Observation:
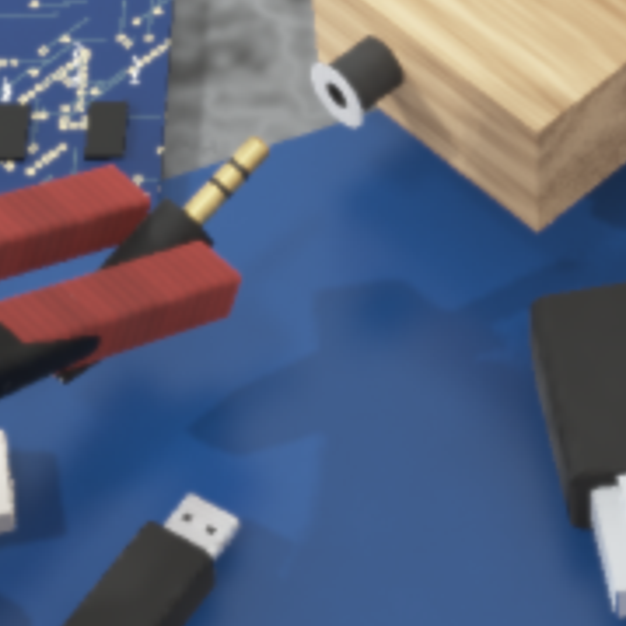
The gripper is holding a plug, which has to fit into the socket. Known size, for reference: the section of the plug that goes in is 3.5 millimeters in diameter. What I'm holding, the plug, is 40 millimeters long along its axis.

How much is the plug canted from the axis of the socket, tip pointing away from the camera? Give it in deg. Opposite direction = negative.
-14
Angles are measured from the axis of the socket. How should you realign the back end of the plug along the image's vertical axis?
Tilt it up
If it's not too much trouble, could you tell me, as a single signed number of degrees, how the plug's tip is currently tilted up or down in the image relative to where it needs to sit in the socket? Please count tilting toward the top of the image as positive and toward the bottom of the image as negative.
+10°
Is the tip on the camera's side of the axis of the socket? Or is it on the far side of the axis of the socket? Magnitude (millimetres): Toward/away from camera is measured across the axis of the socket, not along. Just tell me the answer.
1.1 mm to the far side
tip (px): (262,143)
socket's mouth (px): (336,95)
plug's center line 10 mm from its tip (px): (210,198)
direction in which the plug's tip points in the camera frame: [0.67, -0.71, 0.21]
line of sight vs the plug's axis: 82°
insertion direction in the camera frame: [0.71, -0.53, 0.46]
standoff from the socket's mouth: 12.1 mm
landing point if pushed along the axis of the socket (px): (330,92)
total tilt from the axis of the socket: 18°
